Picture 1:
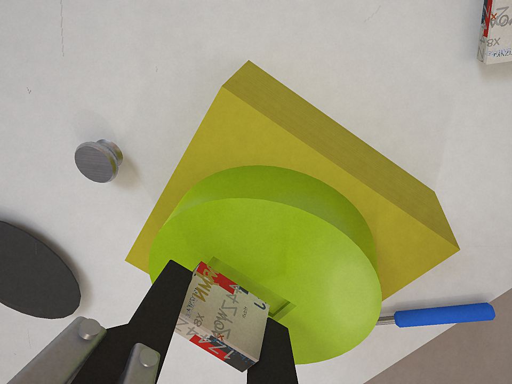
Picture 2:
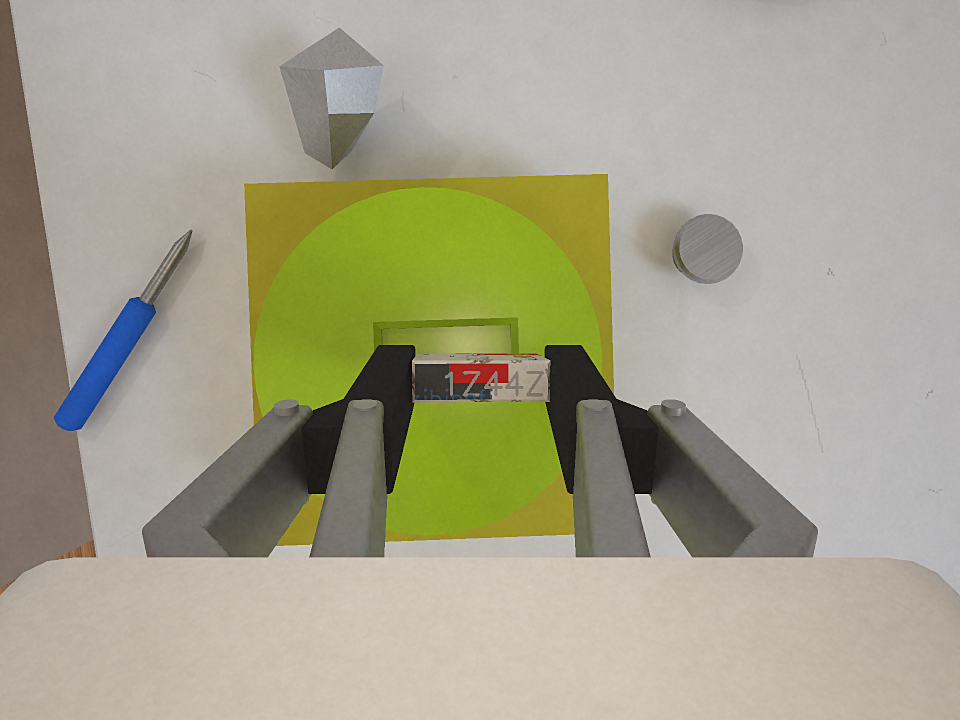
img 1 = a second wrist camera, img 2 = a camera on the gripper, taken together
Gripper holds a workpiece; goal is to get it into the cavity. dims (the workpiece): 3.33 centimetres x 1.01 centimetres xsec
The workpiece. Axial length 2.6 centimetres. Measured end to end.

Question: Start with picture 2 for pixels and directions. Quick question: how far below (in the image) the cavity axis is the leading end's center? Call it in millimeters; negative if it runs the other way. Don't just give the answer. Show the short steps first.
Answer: Leading end at (477, 371), cavity at (446, 352)
Gap along the axis ≈ 7.1 mm
Pushed straight in, it lands at (476, 370)
Its miss has a component of 18.4 px toward the bottom of the picture
Scale that way ≈ 3.43 px/mm
Offset = 18.4 / 3.43 = 5.4 mm
So: 5.4
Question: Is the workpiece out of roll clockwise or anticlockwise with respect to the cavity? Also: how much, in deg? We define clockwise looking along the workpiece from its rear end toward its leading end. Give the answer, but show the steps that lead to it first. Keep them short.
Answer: Across its leading end, its midline runs from (420, 371) to (533, 371)
Matched to the cavity, that would run from (420, 373) to (533, 369)
So it's rolled about 2° clockwise
So: Clockwise, 2°
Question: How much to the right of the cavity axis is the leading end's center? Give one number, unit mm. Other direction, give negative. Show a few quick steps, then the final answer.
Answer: Leading end at (477, 371), cavity at (446, 352)
Gap along the axis ≈ 7.1 mm
Pushed straight in, it lands at (476, 370)
Its miss has a component of 30.3 px to the right
Scale that way ≈ 3.43 px/mm
Offset = 30.3 / 3.43 = 8.8 mm
So: 8.8
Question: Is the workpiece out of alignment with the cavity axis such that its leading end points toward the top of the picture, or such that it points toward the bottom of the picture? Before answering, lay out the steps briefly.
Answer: Leading end at (477, 371)
20 mm back along its center line: (480, 379)
If it were straight, that would be at (478, 374)
The difference has a component of 4.5 px toward the bottom of the picture
At about 4.01 px/mm, that's 4.5 / 4.01 = 1.1 mm
Its rear end leans asin(1.1 / 20) = 3° that way, so its leading end points toward the top of the picture
So: Up
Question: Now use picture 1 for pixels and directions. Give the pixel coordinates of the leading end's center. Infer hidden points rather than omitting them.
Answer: (230, 288)
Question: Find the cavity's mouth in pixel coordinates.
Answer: (244, 292)
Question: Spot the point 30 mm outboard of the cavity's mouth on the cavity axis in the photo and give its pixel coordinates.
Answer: (226, 356)
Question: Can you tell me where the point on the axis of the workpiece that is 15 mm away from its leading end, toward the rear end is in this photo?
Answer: (219, 318)
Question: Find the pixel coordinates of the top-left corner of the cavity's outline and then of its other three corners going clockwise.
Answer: (215, 261), (290, 305), (271, 321), (200, 279)
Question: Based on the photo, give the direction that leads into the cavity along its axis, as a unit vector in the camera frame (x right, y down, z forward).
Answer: [0.20, -0.53, 0.82]
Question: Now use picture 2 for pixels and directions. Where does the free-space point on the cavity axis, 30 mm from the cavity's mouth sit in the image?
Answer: (442, 353)
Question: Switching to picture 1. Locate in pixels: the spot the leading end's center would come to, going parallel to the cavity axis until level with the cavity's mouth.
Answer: (234, 276)
